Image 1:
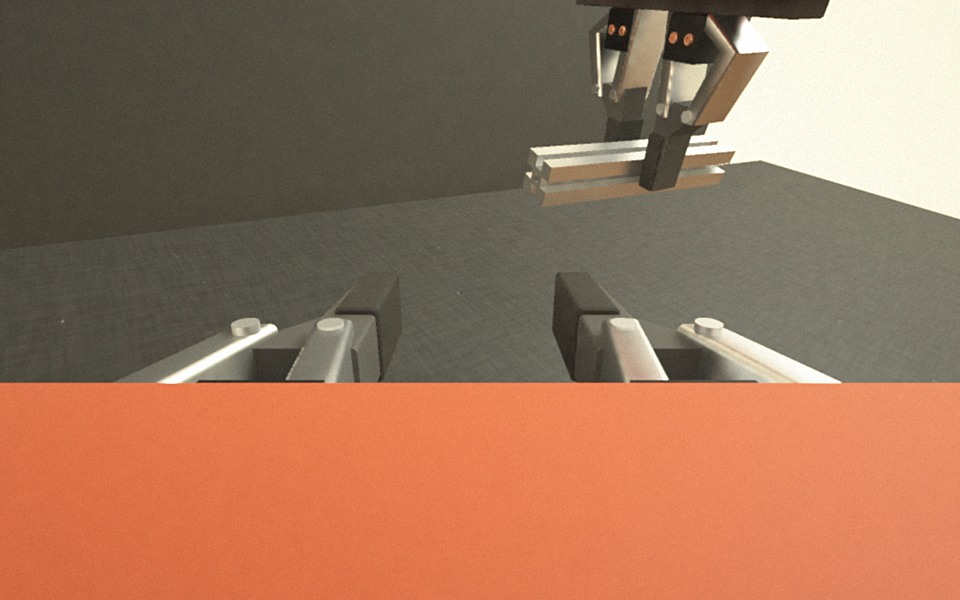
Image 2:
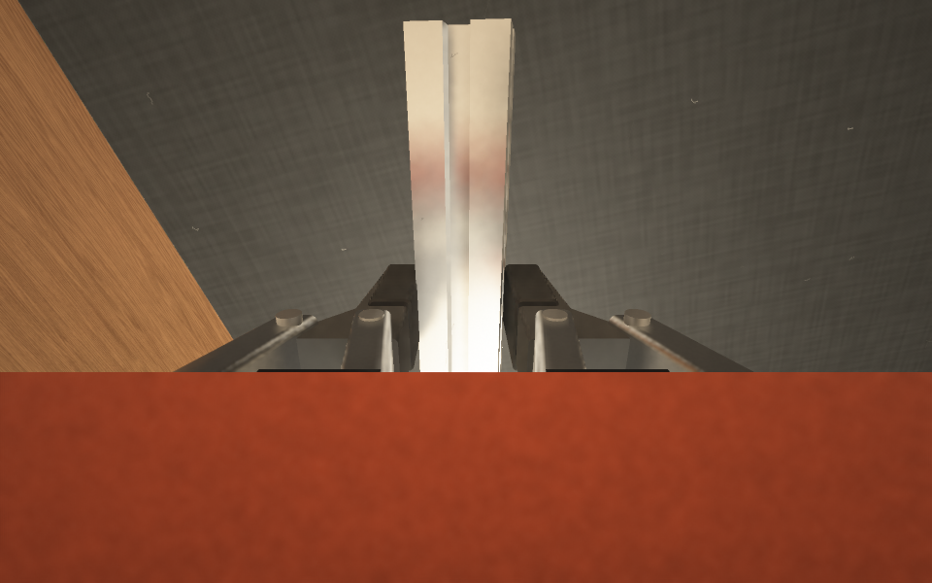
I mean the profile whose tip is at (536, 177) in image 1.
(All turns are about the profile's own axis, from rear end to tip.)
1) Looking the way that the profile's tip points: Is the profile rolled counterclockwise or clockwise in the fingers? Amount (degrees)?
9° counterclockwise

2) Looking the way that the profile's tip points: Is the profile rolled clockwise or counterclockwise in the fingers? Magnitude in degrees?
9° counterclockwise

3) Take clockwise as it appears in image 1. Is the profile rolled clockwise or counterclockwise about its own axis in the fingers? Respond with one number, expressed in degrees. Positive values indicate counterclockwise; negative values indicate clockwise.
-9

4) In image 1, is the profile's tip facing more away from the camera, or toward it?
Toward

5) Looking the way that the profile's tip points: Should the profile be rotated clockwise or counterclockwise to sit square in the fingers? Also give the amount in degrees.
9° clockwise
